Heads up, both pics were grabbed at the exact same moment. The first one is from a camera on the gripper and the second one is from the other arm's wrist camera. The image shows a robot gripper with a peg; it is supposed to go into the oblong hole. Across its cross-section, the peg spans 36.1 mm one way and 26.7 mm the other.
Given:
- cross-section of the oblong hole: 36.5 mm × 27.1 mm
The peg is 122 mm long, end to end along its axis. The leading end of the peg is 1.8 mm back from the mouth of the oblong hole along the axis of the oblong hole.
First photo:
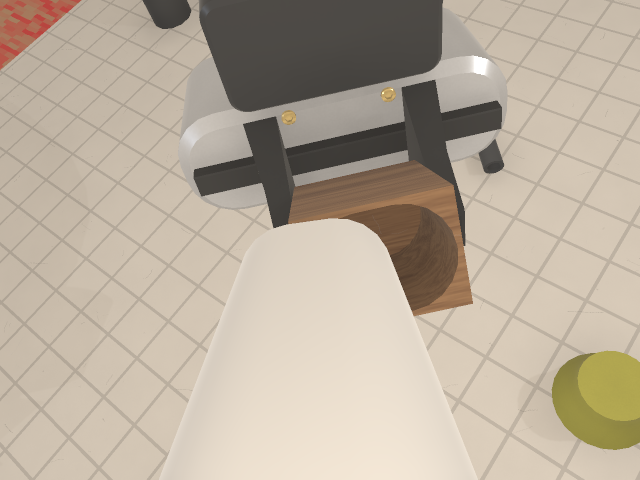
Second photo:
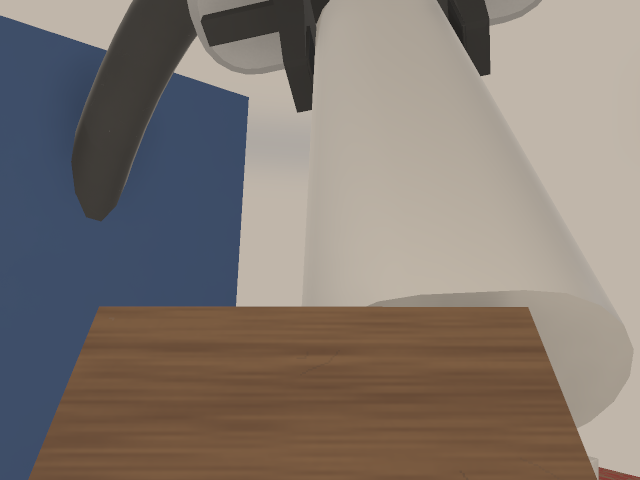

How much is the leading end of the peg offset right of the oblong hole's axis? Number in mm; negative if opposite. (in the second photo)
16.1
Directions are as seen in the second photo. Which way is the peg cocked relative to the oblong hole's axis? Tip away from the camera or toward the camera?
toward
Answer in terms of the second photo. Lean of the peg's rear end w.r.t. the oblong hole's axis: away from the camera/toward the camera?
away
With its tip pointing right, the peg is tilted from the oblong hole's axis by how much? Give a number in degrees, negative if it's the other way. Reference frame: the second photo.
-1
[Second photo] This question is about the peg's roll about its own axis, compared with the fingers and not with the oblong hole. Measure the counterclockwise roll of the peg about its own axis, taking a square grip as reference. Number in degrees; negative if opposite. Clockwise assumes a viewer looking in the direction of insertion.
8
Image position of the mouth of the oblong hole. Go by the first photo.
(382,263)
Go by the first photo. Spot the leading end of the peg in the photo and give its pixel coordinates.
(315,275)
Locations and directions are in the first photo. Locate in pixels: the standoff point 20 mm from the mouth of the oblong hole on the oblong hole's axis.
(394,291)
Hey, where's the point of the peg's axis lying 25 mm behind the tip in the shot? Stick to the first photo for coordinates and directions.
(315,319)
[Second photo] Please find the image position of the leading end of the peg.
(461,382)
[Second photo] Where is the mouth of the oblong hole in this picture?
(314,403)
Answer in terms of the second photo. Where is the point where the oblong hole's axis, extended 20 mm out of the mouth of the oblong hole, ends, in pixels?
(314,277)
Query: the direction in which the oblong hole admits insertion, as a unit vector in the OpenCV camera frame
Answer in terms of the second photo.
[0.01, 0.63, -0.78]
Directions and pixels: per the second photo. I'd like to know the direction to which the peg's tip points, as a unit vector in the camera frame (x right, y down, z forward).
[-0.01, 0.60, -0.80]
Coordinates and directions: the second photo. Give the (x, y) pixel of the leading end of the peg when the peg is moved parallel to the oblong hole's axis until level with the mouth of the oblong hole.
(464,396)
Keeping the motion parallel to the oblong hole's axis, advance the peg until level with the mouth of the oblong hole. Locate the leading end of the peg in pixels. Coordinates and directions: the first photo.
(315,273)
